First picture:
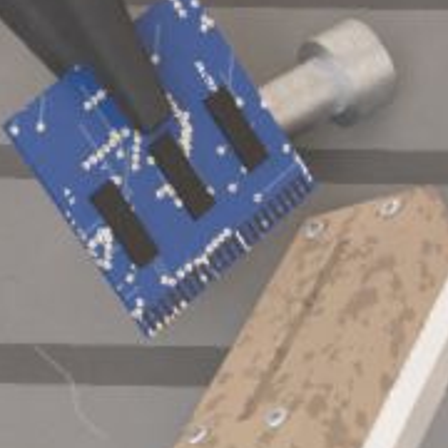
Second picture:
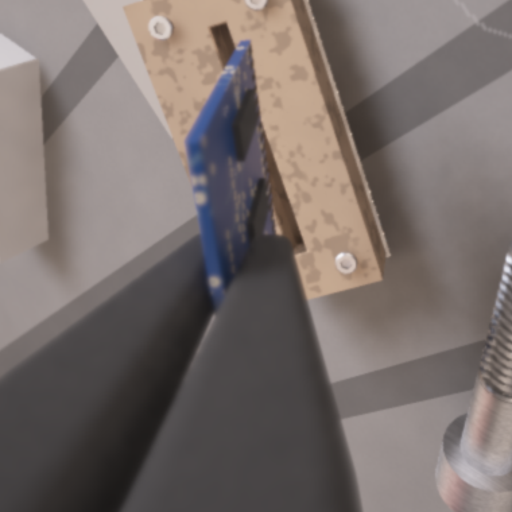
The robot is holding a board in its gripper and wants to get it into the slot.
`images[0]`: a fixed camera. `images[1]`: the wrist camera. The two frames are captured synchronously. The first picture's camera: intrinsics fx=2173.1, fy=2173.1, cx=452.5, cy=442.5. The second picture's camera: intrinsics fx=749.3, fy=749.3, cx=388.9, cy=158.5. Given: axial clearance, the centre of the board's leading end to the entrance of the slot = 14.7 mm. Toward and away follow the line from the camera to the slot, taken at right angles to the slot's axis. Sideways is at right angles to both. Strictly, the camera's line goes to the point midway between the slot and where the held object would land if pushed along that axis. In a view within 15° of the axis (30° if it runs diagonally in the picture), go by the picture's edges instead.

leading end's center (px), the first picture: [234, 260]
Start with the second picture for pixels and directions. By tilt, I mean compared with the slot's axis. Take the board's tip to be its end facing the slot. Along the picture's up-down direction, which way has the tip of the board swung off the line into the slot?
Upward
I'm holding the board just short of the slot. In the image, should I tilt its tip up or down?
Down
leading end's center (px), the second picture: [263, 168]
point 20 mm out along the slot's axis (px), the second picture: [233, 174]
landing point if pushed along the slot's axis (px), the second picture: [279, 147]
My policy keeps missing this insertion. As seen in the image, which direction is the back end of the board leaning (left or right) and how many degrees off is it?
Right, 5 degrees
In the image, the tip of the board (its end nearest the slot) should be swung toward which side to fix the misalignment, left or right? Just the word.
right
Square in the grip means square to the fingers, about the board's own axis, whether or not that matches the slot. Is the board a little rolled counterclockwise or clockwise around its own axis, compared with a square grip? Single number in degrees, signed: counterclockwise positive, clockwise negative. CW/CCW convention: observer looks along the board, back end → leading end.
3
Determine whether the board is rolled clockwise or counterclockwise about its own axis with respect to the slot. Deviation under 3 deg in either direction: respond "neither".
clockwise
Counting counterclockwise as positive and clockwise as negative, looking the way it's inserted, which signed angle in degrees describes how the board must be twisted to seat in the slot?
14°
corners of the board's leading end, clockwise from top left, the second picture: [240, 41], [251, 41], [282, 279], [273, 279]
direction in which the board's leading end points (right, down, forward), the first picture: [0.50, 0.78, 0.38]
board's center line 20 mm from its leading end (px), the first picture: [170, 162]
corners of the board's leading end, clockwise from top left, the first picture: [148, 337], [311, 189], [317, 188], [153, 336]
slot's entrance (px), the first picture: [295, 325]
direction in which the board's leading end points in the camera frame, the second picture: [-0.04, -0.39, 0.92]
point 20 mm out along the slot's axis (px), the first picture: [227, 239]
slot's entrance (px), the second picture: [260, 144]
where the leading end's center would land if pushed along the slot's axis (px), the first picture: [284, 322]
